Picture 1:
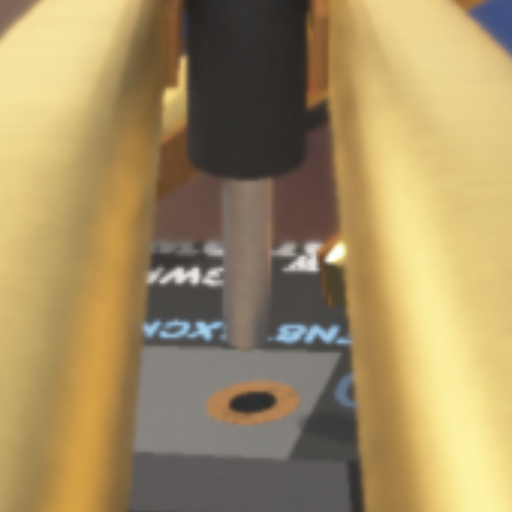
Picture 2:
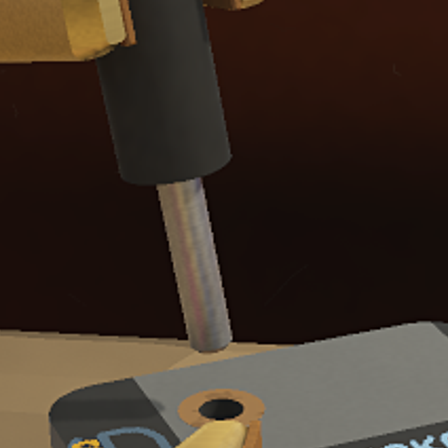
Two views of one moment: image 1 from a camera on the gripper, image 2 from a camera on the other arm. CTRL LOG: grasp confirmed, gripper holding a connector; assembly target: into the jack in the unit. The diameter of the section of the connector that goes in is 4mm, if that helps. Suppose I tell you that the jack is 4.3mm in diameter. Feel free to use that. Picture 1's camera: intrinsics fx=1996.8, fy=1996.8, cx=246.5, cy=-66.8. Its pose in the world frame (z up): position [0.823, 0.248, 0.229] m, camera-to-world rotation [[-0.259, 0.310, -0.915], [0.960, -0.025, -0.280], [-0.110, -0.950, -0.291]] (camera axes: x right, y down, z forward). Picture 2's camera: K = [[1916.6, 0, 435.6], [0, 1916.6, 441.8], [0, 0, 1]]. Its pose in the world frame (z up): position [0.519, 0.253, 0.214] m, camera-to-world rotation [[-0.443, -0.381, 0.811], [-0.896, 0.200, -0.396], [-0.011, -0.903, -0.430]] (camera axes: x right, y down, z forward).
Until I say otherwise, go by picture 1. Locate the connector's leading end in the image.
(246, 342)

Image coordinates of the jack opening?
(252, 402)

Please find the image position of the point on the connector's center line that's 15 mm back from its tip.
(246, 185)

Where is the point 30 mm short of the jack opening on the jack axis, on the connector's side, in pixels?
(221, 73)

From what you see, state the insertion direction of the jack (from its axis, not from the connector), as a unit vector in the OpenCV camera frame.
[0.09, 0.97, 0.22]

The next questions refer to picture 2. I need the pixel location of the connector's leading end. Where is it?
(212, 347)

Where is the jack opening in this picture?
(221, 409)

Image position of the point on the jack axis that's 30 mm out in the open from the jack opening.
(210, 106)

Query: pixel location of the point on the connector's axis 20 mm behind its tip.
(171, 143)

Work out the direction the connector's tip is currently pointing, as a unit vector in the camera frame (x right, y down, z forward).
[0.13, 0.88, 0.46]

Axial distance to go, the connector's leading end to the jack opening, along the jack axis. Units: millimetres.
6 mm

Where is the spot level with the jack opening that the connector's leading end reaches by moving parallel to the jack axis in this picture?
(214, 405)

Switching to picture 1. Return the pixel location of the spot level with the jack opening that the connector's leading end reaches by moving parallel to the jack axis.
(253, 408)

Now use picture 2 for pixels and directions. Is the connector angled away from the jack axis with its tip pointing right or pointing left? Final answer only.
right

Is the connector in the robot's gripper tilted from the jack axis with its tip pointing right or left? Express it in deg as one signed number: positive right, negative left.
8

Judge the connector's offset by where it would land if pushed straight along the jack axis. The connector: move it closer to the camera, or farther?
Closer

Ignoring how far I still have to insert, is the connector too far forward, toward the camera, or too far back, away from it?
It's too far back.

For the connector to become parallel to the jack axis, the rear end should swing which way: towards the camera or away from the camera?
towards

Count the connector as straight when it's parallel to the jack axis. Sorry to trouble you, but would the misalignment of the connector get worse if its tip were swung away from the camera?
No

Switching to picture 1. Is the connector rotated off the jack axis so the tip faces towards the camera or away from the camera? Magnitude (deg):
away, 8°

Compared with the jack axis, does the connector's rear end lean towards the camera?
yes
